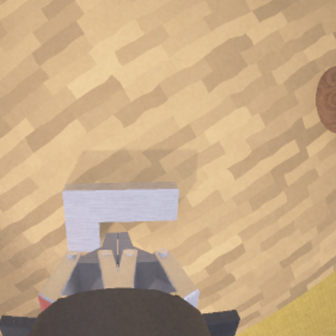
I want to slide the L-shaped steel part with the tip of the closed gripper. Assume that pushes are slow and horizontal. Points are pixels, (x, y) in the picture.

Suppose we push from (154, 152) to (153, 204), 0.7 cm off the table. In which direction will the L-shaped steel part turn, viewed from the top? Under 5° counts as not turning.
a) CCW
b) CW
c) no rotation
b
